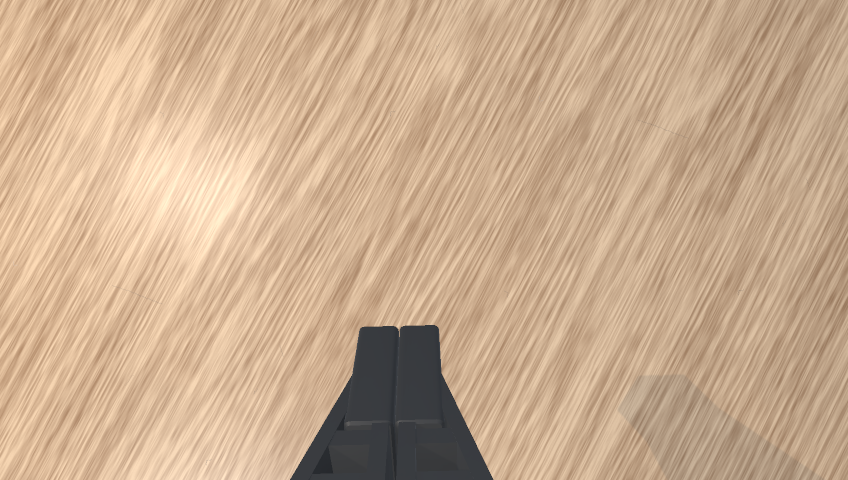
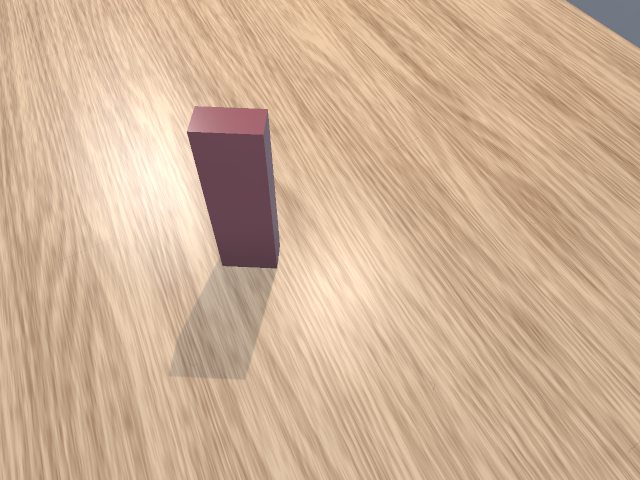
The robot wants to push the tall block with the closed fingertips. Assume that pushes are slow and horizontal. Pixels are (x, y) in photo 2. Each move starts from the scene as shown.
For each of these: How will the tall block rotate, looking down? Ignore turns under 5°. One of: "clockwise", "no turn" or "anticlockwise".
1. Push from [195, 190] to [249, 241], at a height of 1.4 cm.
anticlockwise
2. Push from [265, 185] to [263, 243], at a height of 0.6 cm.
clockwise
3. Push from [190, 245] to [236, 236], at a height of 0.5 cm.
clockwise
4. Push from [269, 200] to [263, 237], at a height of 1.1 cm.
clockwise
